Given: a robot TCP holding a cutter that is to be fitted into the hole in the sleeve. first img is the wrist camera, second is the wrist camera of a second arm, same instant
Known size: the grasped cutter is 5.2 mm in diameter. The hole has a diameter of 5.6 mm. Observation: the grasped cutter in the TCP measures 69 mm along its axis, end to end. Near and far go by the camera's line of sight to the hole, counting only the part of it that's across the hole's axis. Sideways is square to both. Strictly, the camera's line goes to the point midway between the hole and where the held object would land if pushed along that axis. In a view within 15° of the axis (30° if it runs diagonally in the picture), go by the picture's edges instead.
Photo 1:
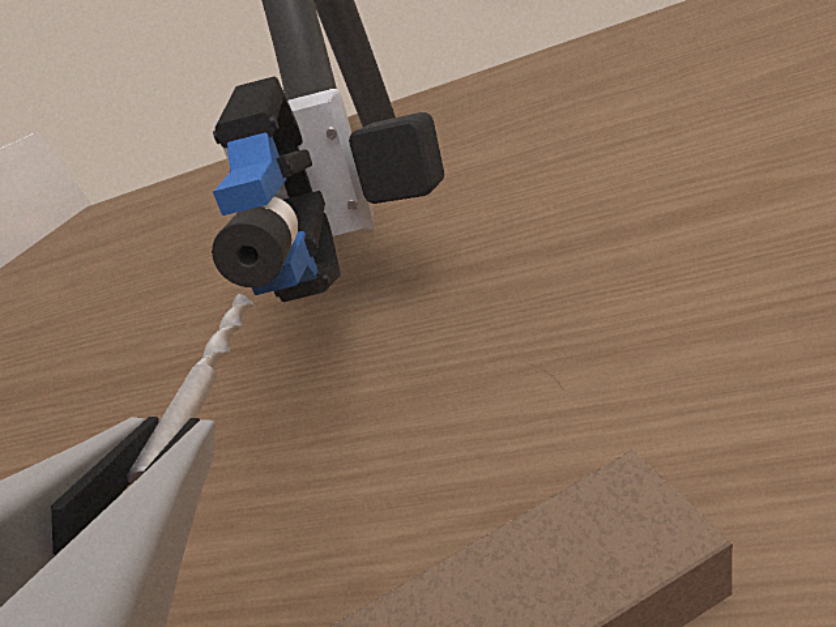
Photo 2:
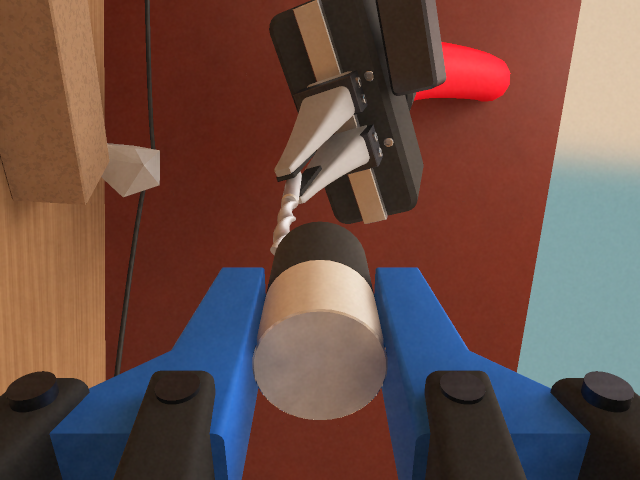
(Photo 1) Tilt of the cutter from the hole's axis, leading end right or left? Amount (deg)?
0.0°
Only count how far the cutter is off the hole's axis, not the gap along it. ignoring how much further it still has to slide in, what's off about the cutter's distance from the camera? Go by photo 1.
it's too far
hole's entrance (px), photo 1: (247, 256)
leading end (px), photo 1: (244, 300)
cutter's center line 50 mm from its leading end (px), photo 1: (184, 408)
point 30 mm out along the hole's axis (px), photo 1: (218, 298)
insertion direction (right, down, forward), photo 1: [-0.08, -0.42, 0.90]
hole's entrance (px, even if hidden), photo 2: (320, 264)
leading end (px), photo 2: (280, 254)
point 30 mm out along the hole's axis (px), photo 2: (320, 215)
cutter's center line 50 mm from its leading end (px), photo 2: (291, 190)
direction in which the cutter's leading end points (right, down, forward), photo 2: [0.00, 0.39, -0.92]
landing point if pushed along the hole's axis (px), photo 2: (276, 272)
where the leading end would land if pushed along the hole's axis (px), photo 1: (252, 287)
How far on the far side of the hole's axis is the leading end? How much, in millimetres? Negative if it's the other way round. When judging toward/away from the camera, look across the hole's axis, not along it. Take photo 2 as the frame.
3
